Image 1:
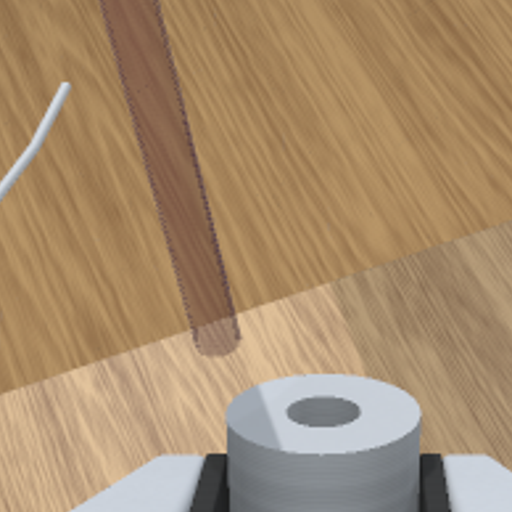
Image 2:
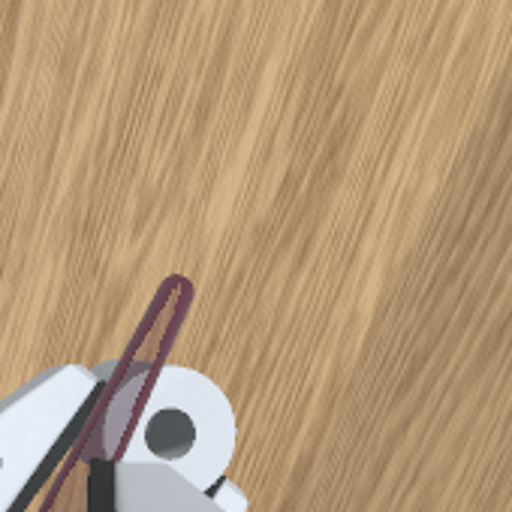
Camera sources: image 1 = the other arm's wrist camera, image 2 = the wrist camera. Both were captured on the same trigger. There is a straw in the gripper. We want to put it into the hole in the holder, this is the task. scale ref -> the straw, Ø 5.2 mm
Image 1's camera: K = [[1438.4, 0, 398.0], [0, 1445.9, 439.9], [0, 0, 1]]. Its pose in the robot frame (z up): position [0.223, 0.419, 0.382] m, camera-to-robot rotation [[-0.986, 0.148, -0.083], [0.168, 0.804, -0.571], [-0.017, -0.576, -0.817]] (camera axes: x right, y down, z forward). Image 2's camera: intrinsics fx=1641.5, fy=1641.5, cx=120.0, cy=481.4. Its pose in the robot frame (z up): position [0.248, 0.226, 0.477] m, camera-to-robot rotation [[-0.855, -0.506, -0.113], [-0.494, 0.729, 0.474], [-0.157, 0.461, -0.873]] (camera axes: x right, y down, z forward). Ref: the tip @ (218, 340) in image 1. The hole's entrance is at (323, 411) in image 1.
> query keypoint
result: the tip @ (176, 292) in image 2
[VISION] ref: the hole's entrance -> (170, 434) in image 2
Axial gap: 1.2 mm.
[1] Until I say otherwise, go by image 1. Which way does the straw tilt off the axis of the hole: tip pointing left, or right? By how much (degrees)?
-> right, 8 deg
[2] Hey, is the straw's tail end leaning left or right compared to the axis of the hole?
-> left
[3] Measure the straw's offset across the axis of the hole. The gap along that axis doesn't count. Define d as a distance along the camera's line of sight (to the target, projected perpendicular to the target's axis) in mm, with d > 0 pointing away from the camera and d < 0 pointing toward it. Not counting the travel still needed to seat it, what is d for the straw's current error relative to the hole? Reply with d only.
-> 17.4
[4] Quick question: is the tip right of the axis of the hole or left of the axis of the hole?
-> left
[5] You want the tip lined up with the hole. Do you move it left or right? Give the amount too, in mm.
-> right, 11.0 mm
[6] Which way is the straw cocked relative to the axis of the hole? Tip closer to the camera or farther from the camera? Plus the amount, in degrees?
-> farther, 23 deg
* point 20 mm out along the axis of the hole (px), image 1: (321, 221)
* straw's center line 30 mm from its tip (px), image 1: (159, 118)
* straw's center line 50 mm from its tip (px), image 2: (127, 392)
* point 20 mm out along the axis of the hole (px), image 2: (203, 445)
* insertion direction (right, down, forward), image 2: [-0.19, -0.11, 0.98]
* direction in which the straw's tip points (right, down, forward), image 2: [0.15, -0.34, 0.93]
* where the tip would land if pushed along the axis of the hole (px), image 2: (174, 292)
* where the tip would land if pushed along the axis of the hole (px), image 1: (218, 350)
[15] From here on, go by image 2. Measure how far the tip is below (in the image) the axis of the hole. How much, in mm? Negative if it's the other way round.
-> -20.6
